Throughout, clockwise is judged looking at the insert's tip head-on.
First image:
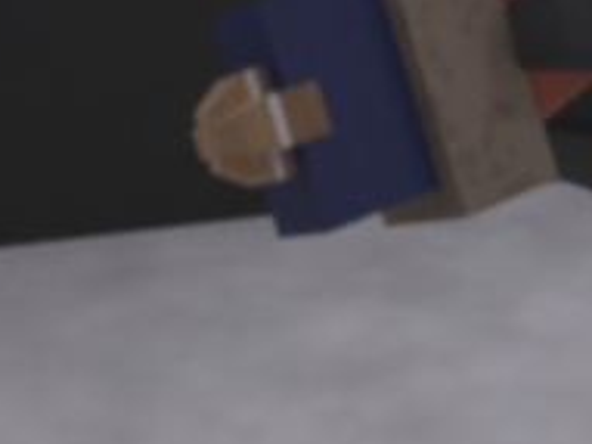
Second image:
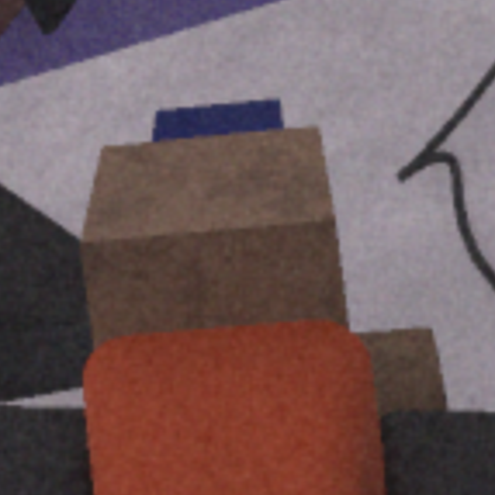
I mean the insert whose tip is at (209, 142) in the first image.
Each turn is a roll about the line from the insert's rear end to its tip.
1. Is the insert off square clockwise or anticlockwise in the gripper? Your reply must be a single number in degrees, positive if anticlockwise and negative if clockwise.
-8

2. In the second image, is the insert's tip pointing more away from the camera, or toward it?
away

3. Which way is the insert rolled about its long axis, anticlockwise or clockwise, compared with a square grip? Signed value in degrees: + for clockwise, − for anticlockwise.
8
